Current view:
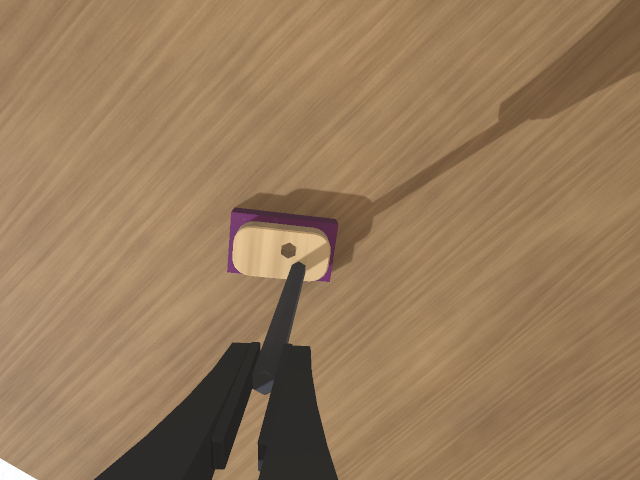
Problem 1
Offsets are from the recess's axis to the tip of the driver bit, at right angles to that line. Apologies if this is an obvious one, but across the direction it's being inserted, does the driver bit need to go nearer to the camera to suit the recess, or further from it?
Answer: nearer

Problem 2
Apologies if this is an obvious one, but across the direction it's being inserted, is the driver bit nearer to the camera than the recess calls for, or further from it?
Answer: further

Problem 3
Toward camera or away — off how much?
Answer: 8 mm away from the camera.

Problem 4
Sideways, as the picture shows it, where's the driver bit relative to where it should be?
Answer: Too far right

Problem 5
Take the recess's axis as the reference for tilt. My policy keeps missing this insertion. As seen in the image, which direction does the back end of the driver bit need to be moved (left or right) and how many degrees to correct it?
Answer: Right, 7 degrees

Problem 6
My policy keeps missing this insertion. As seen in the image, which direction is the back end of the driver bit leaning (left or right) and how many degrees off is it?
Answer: Left, 7 degrees
